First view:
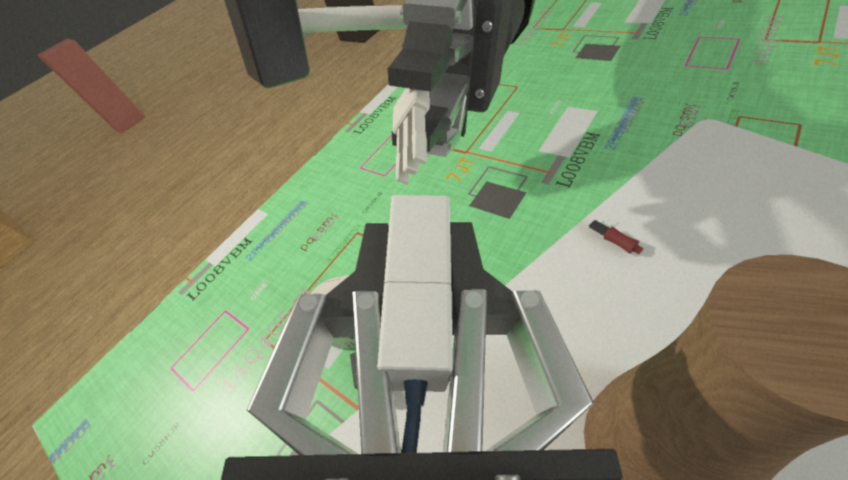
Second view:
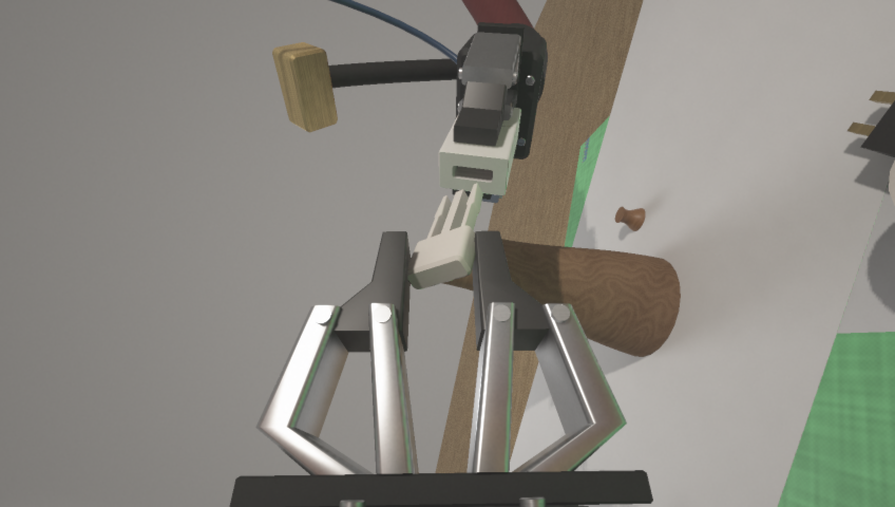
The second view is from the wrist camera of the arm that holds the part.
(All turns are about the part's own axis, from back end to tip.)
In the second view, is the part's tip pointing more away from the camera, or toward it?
Away
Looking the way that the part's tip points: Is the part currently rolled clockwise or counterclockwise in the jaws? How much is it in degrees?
Counterclockwise, 30 degrees
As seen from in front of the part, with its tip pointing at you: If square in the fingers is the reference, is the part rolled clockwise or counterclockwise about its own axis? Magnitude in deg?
Clockwise, 30 degrees
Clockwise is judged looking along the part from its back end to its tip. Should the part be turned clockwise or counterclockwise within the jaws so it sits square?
Clockwise
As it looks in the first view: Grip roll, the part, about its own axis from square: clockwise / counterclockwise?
Clockwise
